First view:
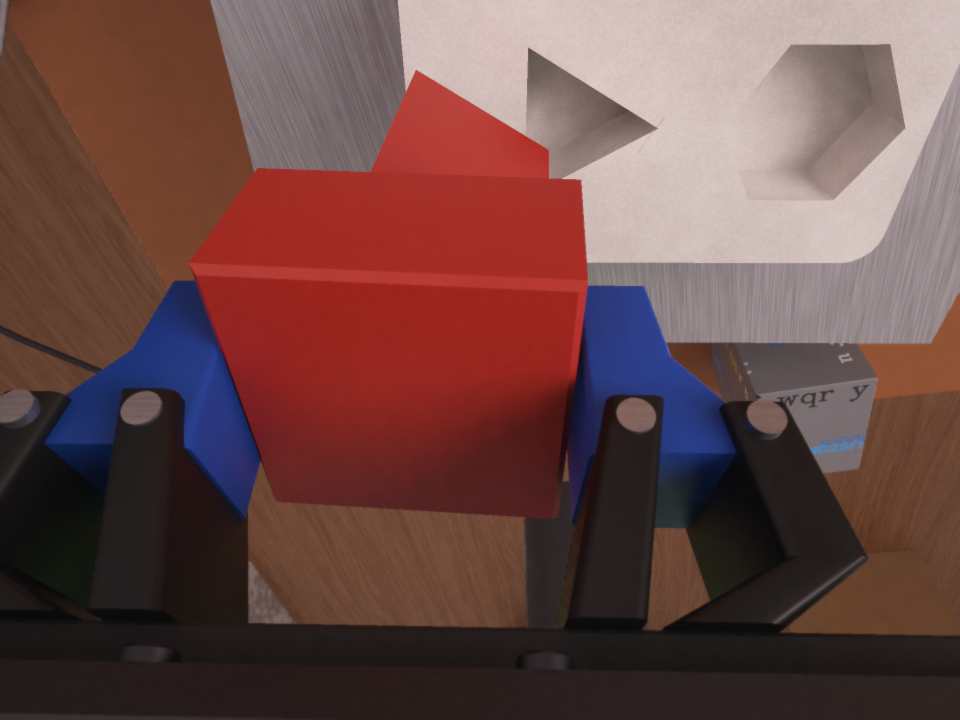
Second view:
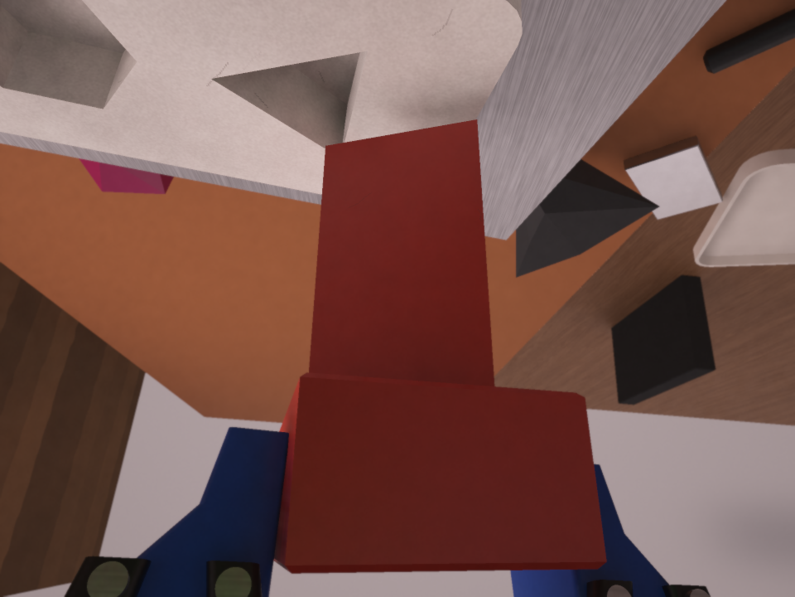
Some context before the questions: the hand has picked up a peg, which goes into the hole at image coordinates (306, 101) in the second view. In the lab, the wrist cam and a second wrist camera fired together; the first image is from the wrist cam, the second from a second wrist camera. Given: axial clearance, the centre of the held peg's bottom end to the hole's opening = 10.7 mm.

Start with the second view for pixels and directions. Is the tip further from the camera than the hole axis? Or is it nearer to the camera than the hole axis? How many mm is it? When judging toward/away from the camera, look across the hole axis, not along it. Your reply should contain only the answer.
2.5 mm further

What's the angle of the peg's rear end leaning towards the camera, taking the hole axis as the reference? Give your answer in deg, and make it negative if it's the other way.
1.0

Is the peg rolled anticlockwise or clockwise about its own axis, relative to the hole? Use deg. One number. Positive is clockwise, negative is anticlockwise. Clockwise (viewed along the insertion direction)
0.6

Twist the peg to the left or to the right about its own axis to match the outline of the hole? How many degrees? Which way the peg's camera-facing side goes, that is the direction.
0.6° left

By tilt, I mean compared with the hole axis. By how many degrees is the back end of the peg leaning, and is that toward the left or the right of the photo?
3.2°, toward the right.

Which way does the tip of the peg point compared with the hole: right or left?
Left
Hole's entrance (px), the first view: (569, 128)
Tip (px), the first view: (463, 147)
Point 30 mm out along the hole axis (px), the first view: (580, 183)
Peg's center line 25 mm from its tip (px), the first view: (451, 199)
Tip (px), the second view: (409, 160)
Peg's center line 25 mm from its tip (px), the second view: (410, 254)
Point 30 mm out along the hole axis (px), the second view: (288, 210)
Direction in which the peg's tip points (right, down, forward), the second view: [0.00, -0.92, 0.40]
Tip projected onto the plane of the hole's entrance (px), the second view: (412, 124)
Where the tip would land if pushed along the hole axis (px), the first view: (465, 129)
